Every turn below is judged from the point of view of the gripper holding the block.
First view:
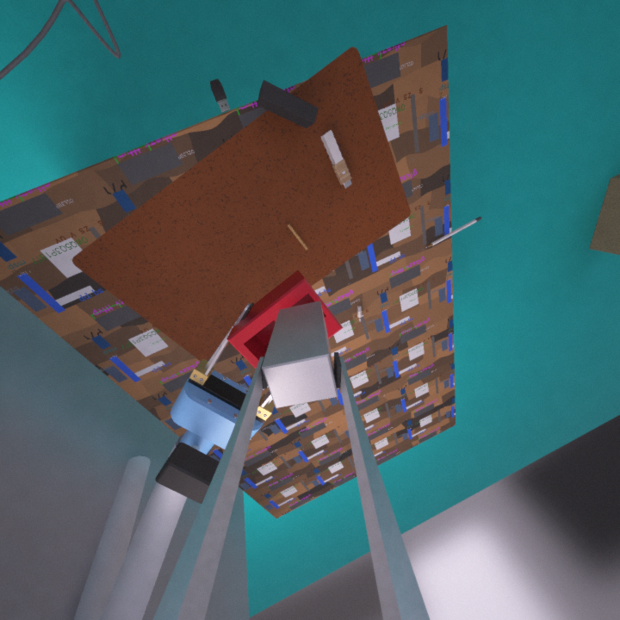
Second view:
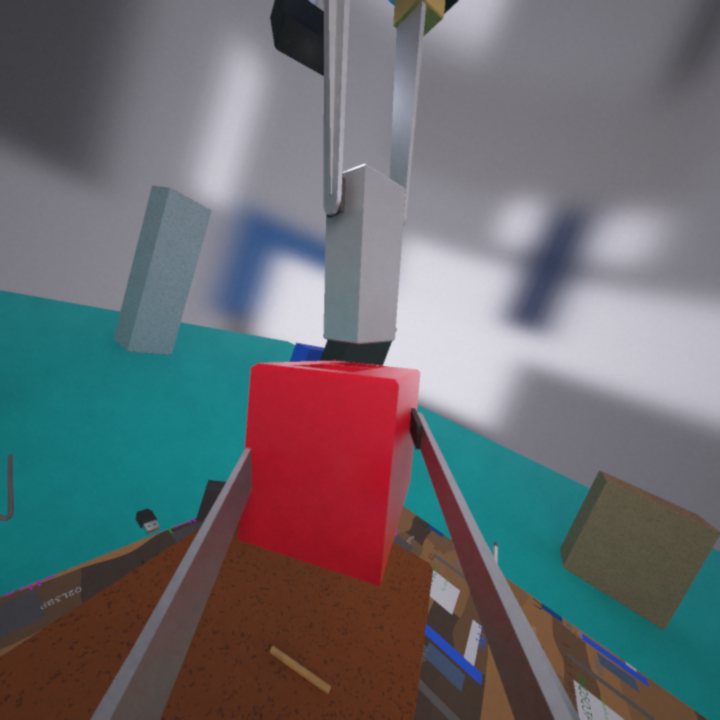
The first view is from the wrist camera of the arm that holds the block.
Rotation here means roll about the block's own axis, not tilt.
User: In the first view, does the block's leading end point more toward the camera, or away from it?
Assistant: away
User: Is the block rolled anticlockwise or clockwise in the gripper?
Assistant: anticlockwise
